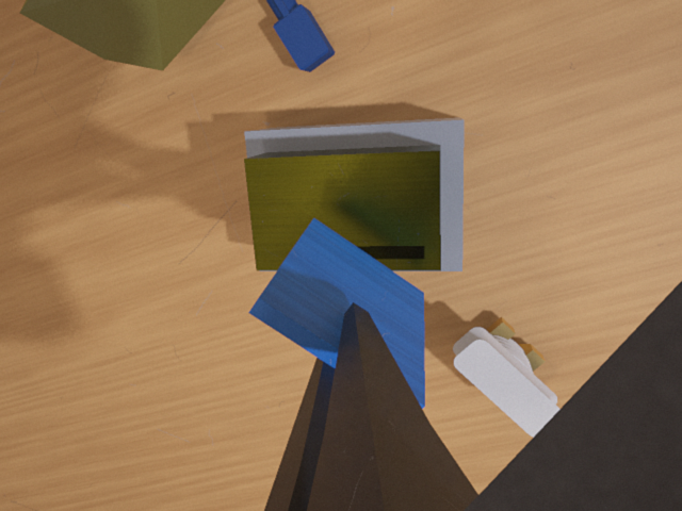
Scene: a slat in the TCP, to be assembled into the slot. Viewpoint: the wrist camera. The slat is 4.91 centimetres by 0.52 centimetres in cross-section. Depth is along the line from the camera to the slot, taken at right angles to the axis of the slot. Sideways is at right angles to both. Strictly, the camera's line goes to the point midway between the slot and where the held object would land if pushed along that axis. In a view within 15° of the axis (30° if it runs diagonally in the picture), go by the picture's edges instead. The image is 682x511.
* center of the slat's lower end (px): (365, 260)
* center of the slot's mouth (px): (363, 252)
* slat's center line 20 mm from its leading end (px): (359, 282)
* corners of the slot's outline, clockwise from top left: (303, 246), (424, 245), (424, 259), (304, 259)
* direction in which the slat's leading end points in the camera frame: [0.14, -0.36, 0.92]
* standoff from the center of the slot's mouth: 19.3 mm
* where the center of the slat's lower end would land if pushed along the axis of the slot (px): (372, 247)
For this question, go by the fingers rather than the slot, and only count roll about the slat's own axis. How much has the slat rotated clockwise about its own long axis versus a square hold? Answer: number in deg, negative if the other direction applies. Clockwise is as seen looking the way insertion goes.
0
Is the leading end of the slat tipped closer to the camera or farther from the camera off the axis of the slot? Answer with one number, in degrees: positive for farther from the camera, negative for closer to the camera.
-3
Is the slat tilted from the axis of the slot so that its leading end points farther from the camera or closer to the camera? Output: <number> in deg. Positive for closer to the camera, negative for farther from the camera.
+3
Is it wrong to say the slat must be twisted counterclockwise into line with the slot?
No
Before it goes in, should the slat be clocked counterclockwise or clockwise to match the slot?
counterclockwise
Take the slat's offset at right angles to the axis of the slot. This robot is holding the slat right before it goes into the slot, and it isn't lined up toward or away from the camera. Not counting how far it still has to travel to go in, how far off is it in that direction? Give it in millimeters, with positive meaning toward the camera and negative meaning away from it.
+3.9 mm
